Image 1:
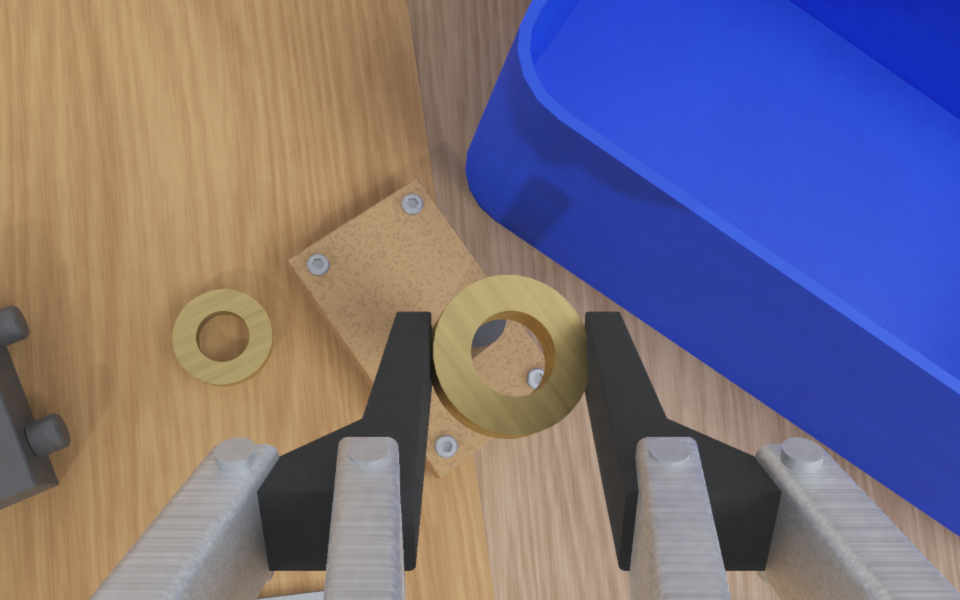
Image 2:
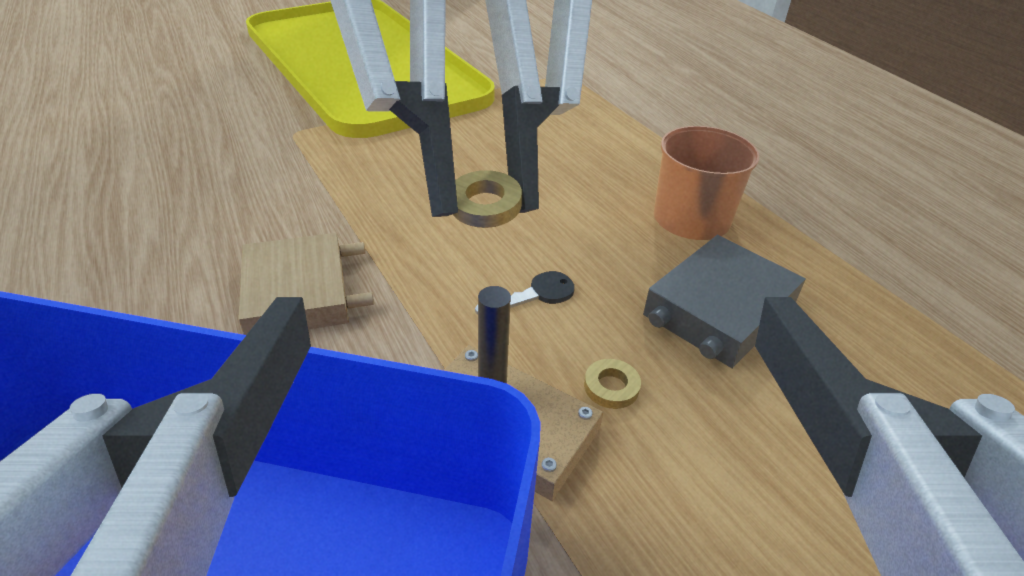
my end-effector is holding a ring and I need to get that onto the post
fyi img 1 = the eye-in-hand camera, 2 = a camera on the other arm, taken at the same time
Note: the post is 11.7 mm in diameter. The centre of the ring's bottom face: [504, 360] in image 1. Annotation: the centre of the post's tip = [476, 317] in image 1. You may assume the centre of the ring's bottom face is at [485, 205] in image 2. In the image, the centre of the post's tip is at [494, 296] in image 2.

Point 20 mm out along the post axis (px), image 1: [495, 296]
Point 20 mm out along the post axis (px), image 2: [495, 252]
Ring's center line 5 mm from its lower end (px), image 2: [485, 193]
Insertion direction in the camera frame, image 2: [-0.04, 0.75, 0.66]
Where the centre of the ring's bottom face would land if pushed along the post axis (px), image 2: [484, 275]
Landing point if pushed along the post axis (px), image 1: [472, 380]
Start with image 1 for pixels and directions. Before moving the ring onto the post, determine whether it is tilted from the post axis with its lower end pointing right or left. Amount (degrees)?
3° left
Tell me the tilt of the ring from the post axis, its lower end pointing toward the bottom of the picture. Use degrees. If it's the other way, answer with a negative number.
4
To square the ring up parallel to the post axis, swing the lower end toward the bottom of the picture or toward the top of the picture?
Up
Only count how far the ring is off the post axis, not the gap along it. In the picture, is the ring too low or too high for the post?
It's too low in the picture.
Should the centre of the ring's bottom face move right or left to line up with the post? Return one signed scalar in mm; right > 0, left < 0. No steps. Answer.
0.7
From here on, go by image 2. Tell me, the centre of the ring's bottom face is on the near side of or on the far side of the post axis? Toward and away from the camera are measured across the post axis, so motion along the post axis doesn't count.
Far side
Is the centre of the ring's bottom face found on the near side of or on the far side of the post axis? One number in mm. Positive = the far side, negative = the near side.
11.7
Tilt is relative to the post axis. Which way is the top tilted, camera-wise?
Toward the camera.
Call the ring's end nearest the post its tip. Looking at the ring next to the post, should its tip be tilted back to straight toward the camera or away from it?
Its tip should be tilted back toward the camera.
